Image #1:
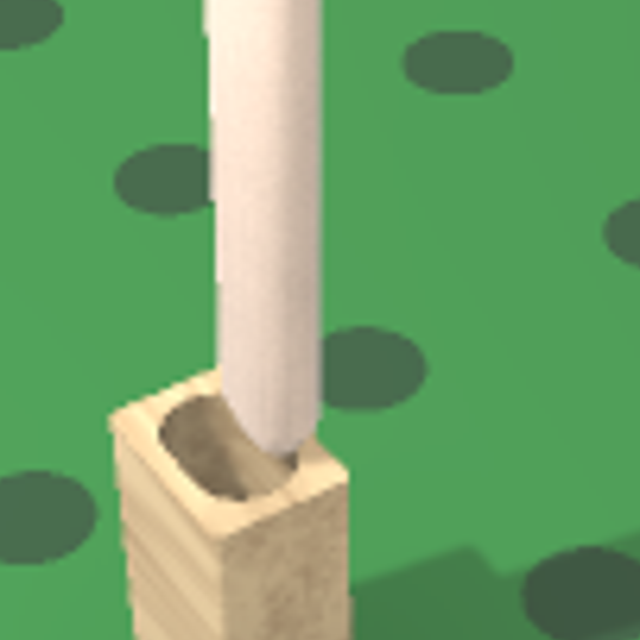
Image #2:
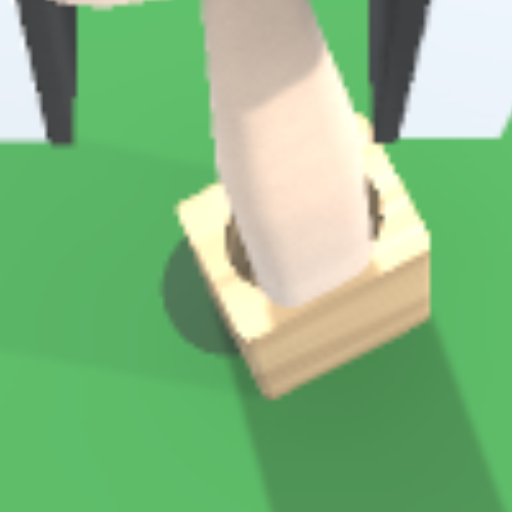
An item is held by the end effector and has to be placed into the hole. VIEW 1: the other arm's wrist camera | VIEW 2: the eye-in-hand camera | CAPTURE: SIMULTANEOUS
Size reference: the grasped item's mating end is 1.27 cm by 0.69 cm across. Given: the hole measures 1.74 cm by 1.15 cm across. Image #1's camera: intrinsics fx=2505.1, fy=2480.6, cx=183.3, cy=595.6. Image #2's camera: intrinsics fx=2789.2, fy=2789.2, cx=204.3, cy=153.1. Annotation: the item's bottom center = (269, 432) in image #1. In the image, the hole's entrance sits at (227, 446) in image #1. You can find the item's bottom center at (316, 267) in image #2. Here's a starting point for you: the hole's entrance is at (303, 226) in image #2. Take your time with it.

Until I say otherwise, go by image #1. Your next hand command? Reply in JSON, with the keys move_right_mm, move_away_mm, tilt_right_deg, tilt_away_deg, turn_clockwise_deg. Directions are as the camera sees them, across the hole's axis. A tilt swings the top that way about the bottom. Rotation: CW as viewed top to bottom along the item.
{"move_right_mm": -4.5, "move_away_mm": -1.5, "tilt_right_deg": -1, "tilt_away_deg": 0, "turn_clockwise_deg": 1}
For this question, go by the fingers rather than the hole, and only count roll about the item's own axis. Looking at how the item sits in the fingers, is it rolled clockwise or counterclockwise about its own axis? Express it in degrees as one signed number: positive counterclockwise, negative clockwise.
27
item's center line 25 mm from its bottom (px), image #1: (266, 247)
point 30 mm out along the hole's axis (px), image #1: (213, 220)
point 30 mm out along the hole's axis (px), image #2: (289, 160)
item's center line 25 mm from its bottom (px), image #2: (305, 222)
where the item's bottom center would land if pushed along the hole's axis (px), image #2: (316, 268)
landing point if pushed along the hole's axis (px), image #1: (269, 433)
